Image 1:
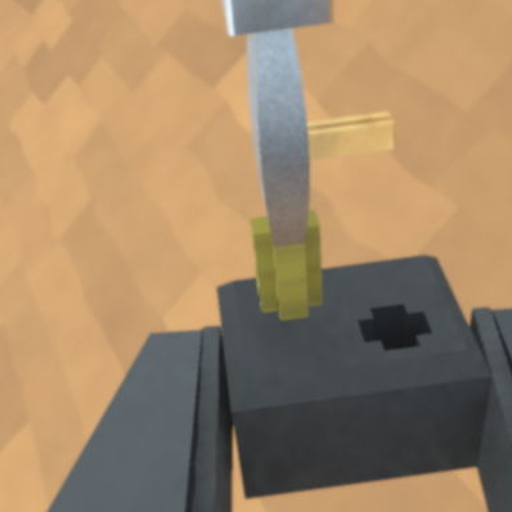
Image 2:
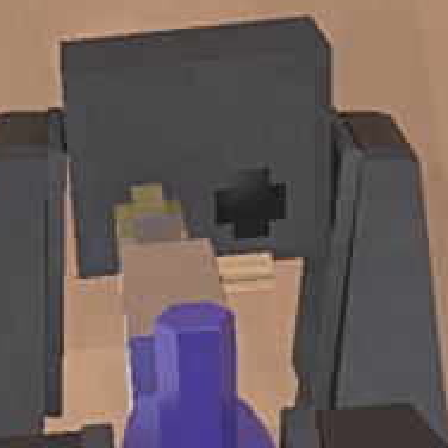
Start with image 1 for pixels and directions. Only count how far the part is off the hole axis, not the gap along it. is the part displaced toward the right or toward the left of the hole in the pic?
toward the left

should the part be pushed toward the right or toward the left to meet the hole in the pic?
toward the right

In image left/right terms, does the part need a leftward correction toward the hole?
No
